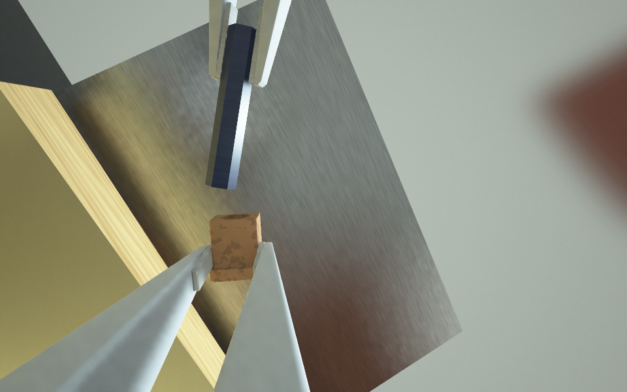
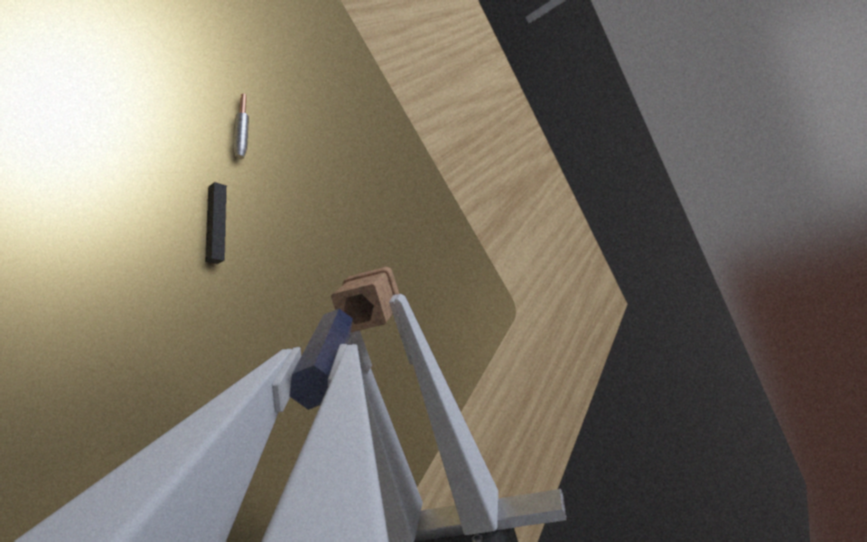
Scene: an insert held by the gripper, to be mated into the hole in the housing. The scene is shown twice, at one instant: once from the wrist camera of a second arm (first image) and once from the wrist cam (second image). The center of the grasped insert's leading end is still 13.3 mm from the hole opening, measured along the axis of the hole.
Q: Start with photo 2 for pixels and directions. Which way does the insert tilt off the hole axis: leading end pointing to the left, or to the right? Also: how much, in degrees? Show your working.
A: Leading end at x=336, y=324
50 mm back along its center line: x=319, y=368
If it were straight, that would be at x=284, y=377
The difference has a component of 33.9 px to the right
At about 3.18 px/mm, that's 33.9 / 3.18 = 10.7 mm
Its rear end leans asin(10.7 / 50) = 12° that way, so its leading end points to the left
Final answer: 12 degrees left
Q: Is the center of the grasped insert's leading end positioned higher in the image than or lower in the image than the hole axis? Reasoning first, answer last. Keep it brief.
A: Leading end at x=336, y=324, hole at x=358, y=309
Gap along the axis ≈ 13.3 mm
Pushed straight in, it lands at x=347, y=314
Its miss has a component of 5.5 px toward the bottom of the picture
Scale that way ≈ 2.34 px/mm
Offset = 5.5 / 2.34 = 2.4 mm
Final answer: lower
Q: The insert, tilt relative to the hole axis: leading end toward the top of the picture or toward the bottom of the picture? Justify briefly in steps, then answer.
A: Leading end at x=336, y=324
50 mm back along its center line: x=319, y=368
If it were straight, that would be at x=284, y=377
The difference has a component of 9.4 px toward the top of the picture
At about 3.1 px/mm, that's 9.4 / 3.1 = 3.0 mm
Its rear end leans asin(3.0 / 50) = 3° that way, so its leading end points toward the bottom of the picture
Final answer: down
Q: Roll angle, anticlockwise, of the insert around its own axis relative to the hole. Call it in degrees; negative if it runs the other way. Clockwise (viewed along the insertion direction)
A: +5
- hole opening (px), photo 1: x=235, y=216
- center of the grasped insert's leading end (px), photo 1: x=220, y=186
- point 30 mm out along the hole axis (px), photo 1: x=230, y=146
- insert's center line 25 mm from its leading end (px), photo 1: x=229, y=128
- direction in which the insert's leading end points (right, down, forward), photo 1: [-0.17, 0.98, 0.10]
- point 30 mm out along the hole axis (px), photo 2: x=334, y=333
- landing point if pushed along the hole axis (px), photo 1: x=222, y=217
